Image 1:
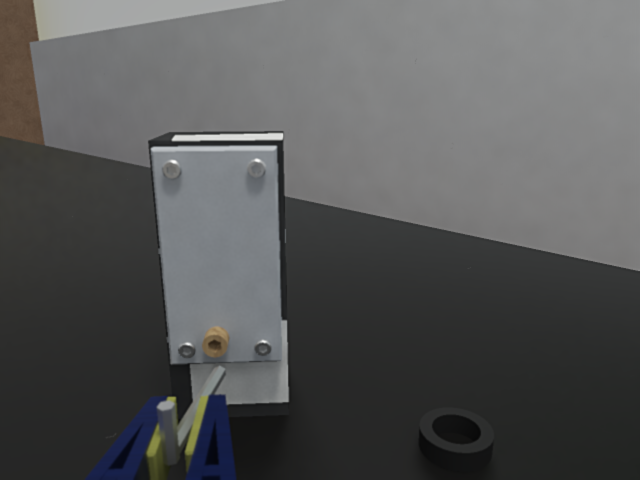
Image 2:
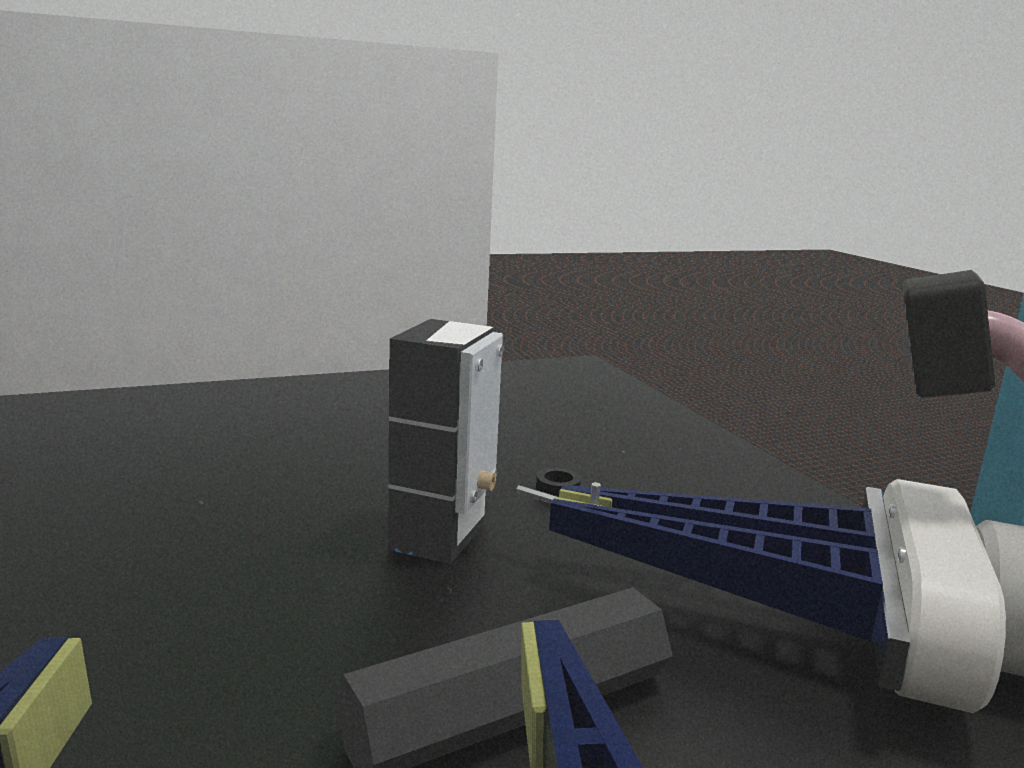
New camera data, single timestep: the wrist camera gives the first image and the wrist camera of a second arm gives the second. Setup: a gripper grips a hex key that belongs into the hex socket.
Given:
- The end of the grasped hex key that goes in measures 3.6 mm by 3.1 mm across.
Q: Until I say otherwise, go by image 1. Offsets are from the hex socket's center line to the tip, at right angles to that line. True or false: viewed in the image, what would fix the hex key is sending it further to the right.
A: False
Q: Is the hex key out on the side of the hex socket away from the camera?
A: Yes
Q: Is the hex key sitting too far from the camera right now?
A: Yes
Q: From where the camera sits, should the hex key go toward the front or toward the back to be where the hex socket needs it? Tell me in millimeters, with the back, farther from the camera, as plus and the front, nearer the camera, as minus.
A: -1.6 mm
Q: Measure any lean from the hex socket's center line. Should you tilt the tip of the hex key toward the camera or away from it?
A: away
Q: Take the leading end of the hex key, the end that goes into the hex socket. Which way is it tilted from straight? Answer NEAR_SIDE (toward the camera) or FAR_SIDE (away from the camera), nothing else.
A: NEAR_SIDE
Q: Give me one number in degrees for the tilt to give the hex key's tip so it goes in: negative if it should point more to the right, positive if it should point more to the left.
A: +11°
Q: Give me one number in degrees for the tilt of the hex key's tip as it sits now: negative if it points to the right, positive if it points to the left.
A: -11°
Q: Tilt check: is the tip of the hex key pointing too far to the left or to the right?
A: right
